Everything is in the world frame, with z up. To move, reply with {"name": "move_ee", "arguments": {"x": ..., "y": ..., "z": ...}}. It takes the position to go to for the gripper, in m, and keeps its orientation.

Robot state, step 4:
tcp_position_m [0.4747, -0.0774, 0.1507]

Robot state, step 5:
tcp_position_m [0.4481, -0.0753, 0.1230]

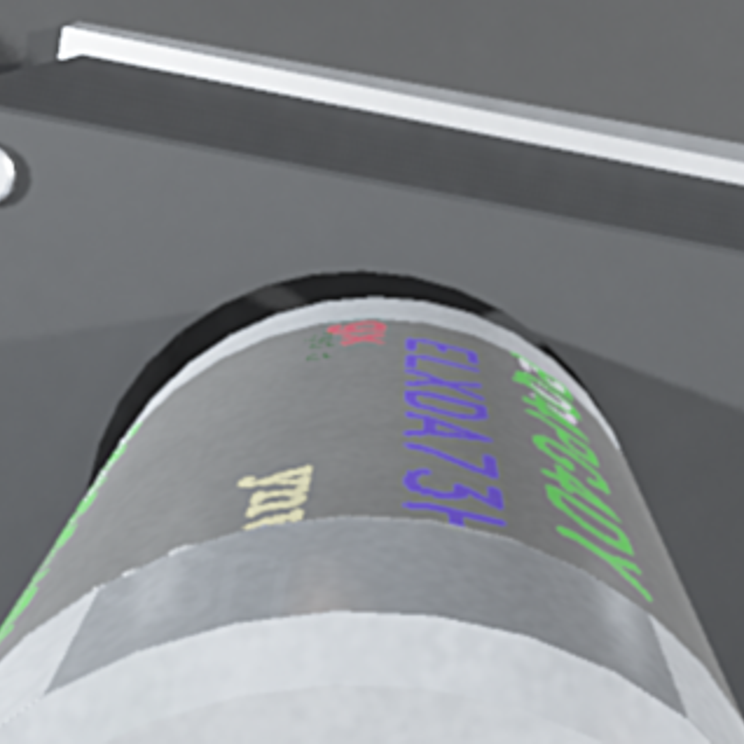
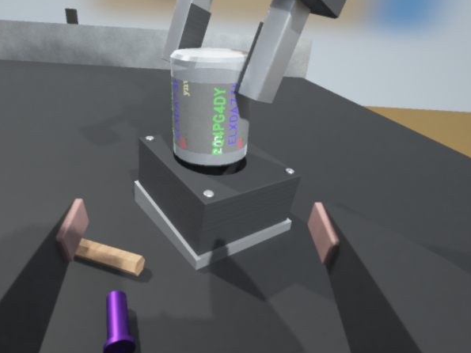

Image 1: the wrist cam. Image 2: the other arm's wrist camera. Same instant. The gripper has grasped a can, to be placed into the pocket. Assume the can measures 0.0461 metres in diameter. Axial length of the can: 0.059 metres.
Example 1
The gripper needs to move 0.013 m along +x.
{"name": "move_ee", "arguments": {"x": 0.4611, "y": -0.0753, "z": 0.1230}}
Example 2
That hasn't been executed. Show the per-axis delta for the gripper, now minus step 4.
[-0.0266, 0.0021, -0.0277]
